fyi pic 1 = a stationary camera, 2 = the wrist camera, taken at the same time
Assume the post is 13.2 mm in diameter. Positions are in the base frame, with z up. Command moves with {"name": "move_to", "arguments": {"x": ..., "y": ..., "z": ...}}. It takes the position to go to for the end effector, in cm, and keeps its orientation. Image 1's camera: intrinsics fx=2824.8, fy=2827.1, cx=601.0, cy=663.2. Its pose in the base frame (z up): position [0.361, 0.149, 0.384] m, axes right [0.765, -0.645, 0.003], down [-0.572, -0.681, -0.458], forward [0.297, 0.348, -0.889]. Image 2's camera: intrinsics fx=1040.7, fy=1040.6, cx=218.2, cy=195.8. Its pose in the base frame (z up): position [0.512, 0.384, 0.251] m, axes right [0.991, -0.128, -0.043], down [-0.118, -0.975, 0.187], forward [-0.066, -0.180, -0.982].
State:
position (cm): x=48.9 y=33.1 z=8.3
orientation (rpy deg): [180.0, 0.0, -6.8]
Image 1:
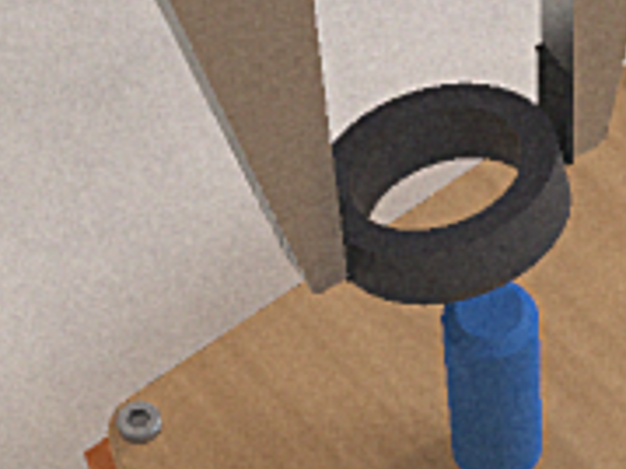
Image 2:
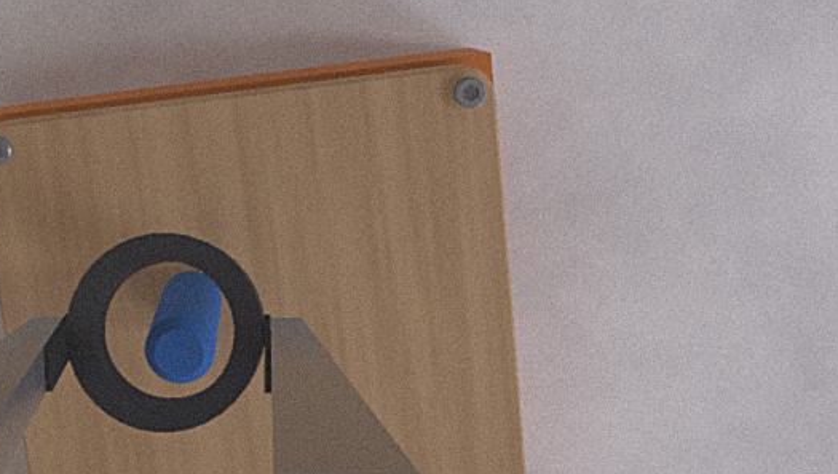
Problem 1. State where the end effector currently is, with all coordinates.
x=48.9 y=33.1 z=8.3
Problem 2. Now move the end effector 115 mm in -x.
{"name": "move_to", "arguments": {"x": 37.4, "y": 33.1, "z": 8.3}}
